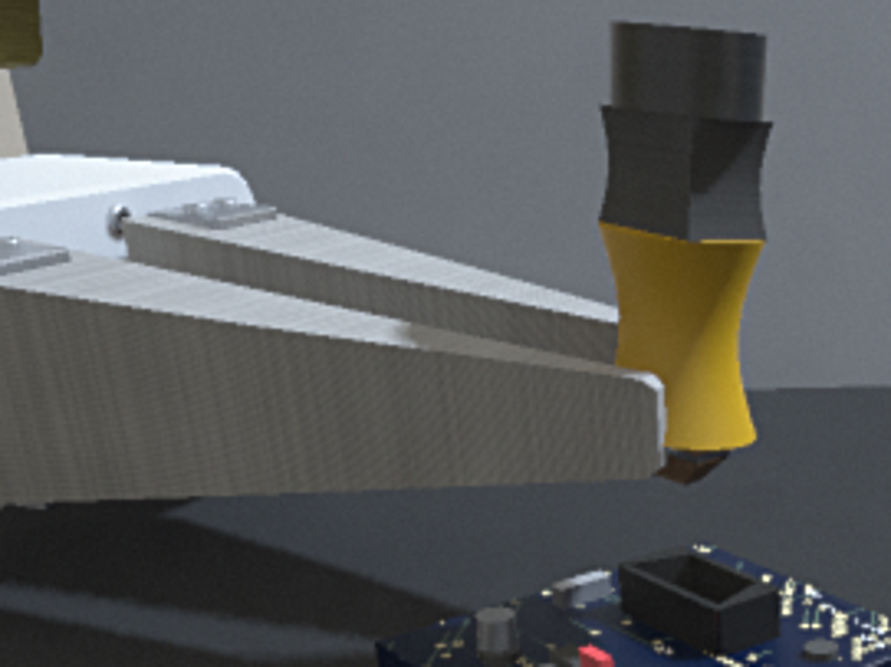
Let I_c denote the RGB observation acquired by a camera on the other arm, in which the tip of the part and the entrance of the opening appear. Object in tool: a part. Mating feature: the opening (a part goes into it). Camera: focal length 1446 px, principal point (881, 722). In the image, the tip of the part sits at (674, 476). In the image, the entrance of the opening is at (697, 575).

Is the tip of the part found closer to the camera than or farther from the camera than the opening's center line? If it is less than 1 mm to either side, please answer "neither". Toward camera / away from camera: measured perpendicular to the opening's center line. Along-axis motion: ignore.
closer
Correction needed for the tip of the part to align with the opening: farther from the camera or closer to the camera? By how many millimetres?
4.8 mm farther
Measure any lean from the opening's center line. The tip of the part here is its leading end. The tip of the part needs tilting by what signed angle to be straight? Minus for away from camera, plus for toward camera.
-2.9°
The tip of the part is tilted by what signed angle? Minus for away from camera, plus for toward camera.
+2.9°
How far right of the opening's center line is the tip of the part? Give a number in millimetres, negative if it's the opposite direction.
-3.2
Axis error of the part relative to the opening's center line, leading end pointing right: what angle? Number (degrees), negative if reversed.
-4.3
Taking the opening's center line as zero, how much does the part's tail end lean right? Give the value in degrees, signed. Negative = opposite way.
4.3
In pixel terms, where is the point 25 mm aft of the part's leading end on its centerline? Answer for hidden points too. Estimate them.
(679, 324)
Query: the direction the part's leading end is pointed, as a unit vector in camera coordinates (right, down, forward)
[-0.09, 0.91, 0.40]
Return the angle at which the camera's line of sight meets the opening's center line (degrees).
68.4
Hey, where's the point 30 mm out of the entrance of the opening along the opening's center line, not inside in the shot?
(690, 409)
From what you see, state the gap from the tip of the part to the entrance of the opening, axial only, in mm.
20.0
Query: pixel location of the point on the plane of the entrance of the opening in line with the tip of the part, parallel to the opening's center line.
(679, 586)
